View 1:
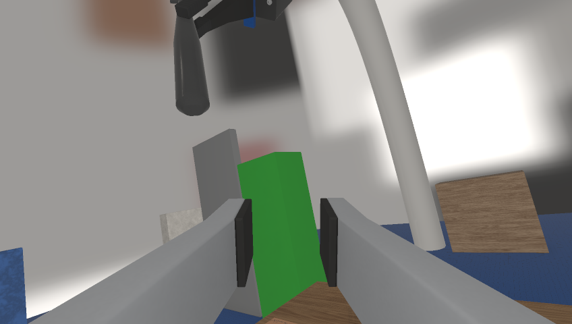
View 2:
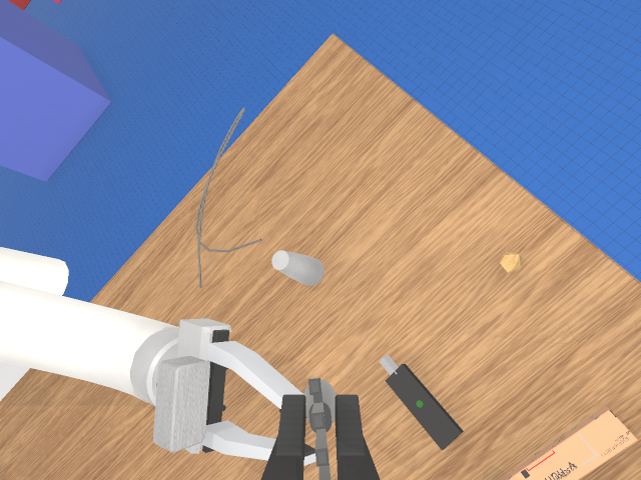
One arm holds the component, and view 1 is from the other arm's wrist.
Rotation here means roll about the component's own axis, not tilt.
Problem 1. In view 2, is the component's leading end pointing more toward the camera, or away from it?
Away
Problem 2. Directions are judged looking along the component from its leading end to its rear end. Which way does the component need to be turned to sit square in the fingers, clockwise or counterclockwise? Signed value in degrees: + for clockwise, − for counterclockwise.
-6.3
